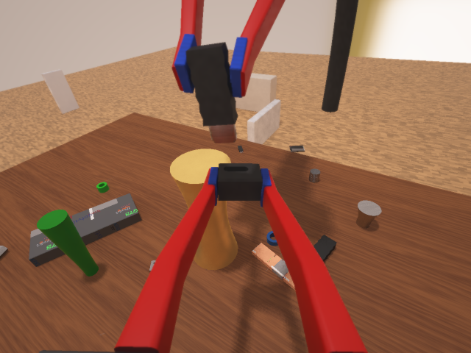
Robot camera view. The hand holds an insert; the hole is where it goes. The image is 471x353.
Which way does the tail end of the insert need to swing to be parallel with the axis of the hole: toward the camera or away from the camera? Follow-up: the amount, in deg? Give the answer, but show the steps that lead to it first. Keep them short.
If it were straight, the insert would be seen about 61° from end-on
It's seen about 61° from end-on
Its tail end leans 61 - 61 = 0°
Answer: 0°
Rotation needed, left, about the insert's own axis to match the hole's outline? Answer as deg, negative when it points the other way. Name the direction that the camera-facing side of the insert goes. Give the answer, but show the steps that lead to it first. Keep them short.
Across its tip, its midline runs from [214, 141] to [235, 140]
Matched to the hole, that would run from [214, 143] to [235, 139]
So it's rolled about 11° left
Answer: -11
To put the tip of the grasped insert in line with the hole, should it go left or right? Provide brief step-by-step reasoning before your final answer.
Tip at [224, 141], hole at [235, 168]
Gap along the axis ≈ 26.2 mm
Pushed straight in, it lands at [224, 174]
Its miss has a component of 11.1 px left
Scale that way ≈ 1.39 px/mm
Offset = 11.1 / 1.39 = 8.0 mm
Answer: Right
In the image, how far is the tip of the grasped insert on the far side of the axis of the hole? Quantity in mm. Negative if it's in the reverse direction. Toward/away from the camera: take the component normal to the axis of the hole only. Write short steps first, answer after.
Tip at [224, 141], hole at [235, 168]
Gap along the axis ≈ 26.2 mm
Pushed straight in, it lands at [224, 174]
Its miss has a component of 5.8 px toward the camera
Scale that way ≈ 0.82 px/mm
Offset = 5.8 / 0.82 = 7.1 mm
Answer: -7.1
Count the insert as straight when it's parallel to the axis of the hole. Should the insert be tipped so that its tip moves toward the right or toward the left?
Its tip should move toward the left.
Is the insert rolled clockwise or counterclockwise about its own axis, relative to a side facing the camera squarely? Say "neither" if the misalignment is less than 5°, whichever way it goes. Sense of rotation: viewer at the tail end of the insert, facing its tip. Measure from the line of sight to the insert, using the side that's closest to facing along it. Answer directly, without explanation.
Clockwise
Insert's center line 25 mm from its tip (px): [217, 103]
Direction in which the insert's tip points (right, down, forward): [0.15, 0.78, 0.61]
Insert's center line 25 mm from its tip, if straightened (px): [225, 102]
